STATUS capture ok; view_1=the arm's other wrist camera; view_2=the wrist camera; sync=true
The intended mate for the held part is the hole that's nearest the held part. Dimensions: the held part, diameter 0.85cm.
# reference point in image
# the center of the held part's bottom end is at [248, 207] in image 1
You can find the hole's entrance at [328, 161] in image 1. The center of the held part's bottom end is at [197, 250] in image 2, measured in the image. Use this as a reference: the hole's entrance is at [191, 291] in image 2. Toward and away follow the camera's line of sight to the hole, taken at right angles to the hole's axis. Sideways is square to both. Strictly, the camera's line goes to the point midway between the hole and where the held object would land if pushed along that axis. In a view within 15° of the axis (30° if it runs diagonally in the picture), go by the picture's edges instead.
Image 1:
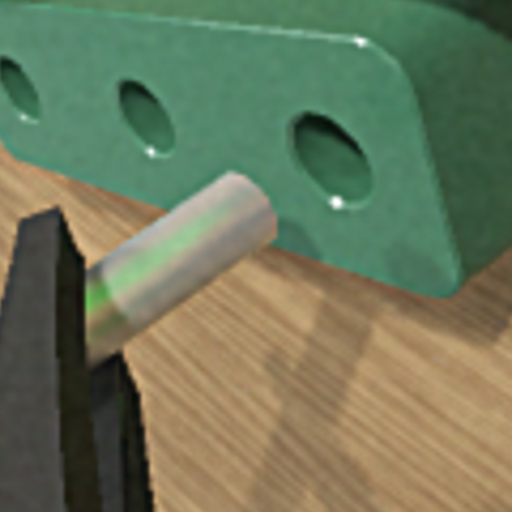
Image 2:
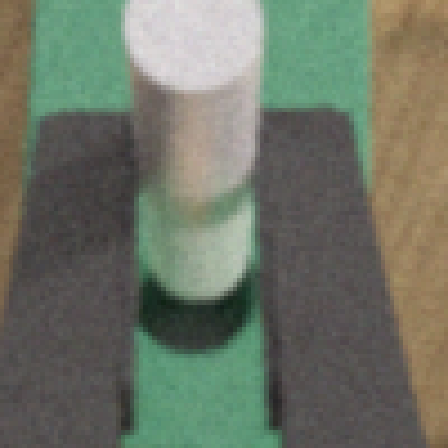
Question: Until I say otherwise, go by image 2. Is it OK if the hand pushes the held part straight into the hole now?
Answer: Yes. It's lined up and straight, so push it straight in.
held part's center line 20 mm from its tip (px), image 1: [105, 306]
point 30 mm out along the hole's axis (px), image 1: [121, 306]
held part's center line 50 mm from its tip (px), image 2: [193, 27]
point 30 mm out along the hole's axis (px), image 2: [188, 191]
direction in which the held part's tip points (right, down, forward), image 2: [-0.04, 0.30, 0.95]
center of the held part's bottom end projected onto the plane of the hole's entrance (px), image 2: [198, 285]
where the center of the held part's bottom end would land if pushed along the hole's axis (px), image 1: [322, 155]
